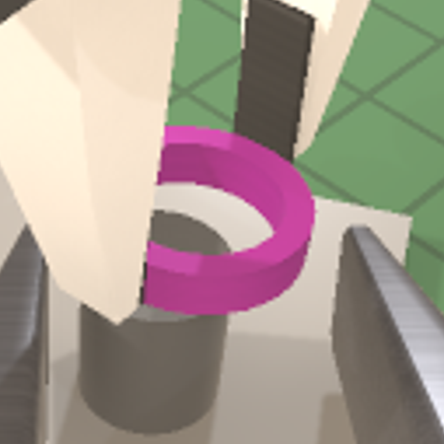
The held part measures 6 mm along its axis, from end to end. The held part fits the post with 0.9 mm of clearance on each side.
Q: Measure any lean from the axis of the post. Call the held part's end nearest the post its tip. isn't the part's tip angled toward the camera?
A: yes
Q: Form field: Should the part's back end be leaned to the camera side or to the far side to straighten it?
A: The back end should be leaned 5° to the camera side.
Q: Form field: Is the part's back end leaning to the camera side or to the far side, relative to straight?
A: The back end leans 5° to the far side.
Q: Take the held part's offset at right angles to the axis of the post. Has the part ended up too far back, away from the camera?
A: Yes
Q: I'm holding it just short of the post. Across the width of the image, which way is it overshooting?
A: To the right.
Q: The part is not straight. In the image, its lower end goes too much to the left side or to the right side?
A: left
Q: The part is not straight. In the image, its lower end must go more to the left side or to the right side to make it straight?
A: right
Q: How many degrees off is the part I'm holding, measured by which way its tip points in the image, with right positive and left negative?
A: -2°
